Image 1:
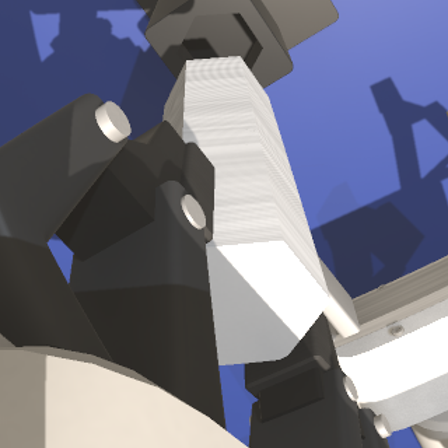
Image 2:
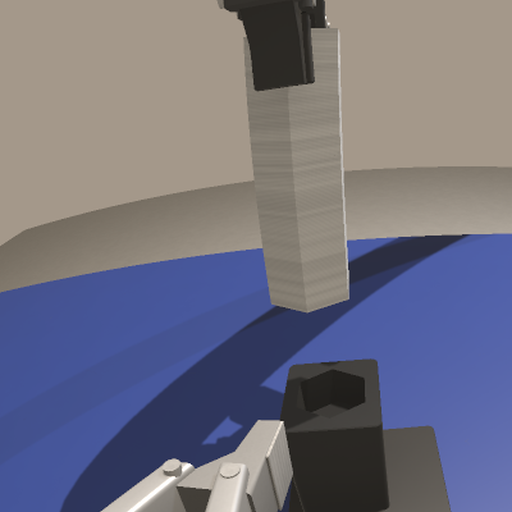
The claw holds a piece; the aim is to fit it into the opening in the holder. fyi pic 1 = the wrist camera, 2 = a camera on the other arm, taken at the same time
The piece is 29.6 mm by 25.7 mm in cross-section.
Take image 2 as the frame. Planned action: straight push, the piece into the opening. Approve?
Not yet. Shift the piece 1.6 mm to the right. Then guide it straight in.
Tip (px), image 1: (216, 101)
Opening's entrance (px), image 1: (219, 50)
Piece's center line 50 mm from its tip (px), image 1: (225, 195)
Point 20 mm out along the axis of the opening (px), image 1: (220, 69)
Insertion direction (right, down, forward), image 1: [-0.06, -0.47, 0.88]
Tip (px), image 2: (311, 291)
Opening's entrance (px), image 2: (331, 392)
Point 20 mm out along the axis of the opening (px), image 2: (324, 349)
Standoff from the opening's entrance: 44.1 mm
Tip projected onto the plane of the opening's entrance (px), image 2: (327, 392)
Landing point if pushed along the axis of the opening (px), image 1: (216, 52)
